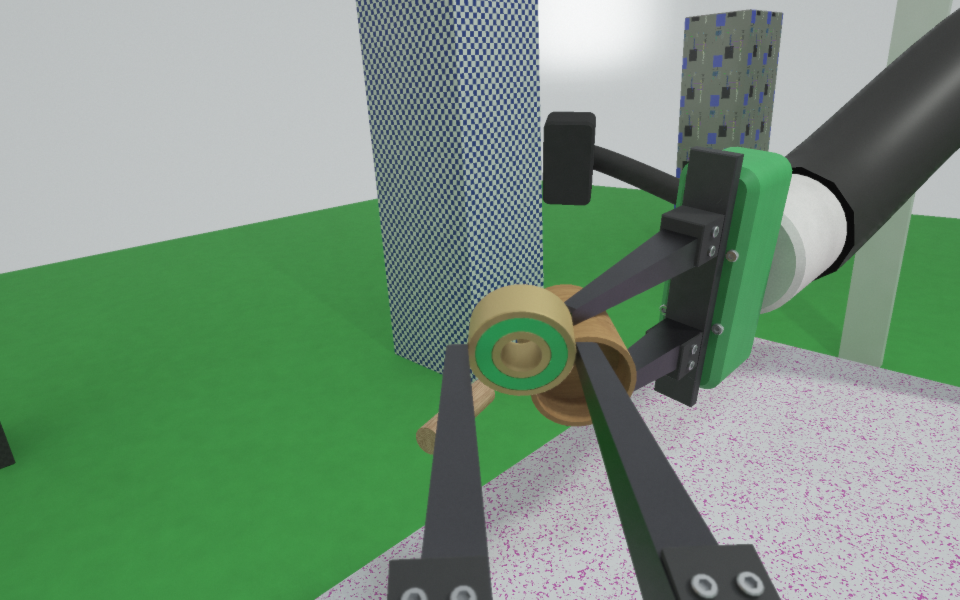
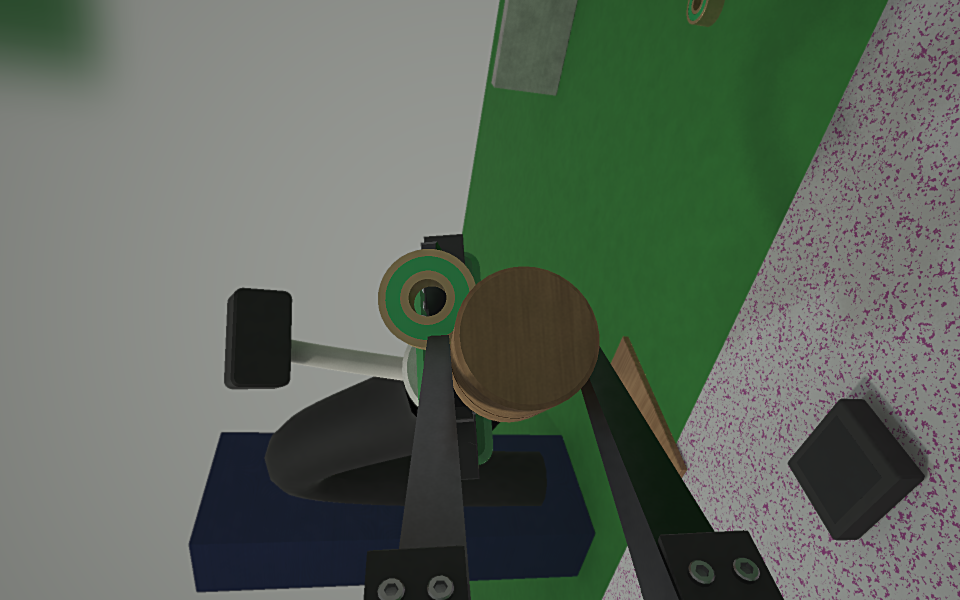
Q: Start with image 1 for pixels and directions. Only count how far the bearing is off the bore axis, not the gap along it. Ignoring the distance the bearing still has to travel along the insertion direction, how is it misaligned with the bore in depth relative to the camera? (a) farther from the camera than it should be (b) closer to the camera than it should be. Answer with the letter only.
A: b

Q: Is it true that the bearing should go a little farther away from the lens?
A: Yes

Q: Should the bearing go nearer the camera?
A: No

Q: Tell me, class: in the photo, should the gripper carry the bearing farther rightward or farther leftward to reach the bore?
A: It should carry it farther rightward.

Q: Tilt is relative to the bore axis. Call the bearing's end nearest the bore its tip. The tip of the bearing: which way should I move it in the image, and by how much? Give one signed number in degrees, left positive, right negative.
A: 8.4°

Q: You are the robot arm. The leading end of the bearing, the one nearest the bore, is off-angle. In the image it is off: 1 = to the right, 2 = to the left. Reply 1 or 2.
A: 1

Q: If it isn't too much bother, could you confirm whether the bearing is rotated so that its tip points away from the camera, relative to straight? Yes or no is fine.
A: No
